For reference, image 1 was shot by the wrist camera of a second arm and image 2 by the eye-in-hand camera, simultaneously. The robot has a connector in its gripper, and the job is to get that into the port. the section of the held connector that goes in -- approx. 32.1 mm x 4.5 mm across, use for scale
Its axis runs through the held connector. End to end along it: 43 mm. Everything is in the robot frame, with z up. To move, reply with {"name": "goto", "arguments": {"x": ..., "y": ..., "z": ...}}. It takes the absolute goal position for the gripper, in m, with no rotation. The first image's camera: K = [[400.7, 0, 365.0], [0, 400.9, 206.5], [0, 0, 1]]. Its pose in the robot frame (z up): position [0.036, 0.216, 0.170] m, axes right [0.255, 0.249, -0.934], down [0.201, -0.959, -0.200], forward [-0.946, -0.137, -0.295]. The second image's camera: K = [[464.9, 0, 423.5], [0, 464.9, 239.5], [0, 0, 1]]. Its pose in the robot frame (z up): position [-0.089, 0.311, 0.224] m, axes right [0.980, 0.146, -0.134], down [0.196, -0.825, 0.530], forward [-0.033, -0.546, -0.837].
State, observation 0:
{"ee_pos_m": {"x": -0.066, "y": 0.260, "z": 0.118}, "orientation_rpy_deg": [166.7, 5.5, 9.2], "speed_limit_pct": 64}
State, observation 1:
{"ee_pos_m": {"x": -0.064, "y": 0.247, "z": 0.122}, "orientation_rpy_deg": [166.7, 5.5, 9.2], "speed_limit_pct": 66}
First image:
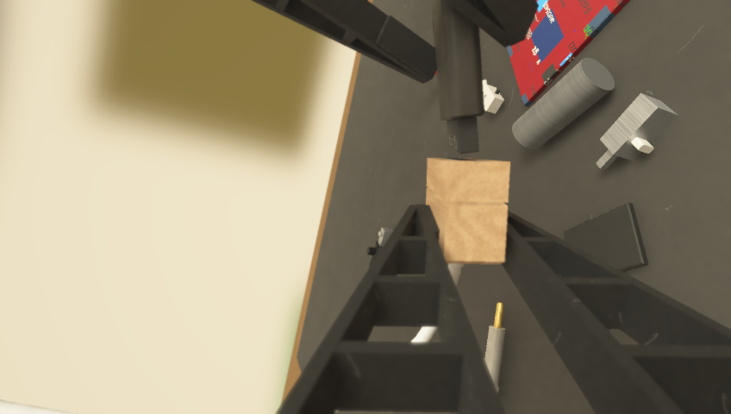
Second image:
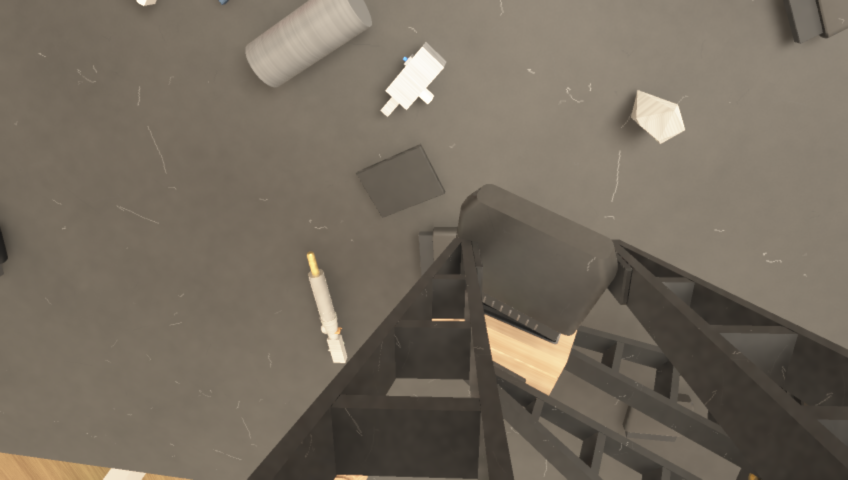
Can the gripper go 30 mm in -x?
{"name": "goto", "arguments": {"x": -0.094, "y": 0.247, "z": 0.122}}
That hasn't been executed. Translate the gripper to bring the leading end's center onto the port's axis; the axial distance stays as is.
{"name": "goto", "arguments": {"x": -0.064, "y": 0.247, "z": 0.122}}
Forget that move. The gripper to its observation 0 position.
{"name": "goto", "arguments": {"x": -0.066, "y": 0.260, "z": 0.118}}
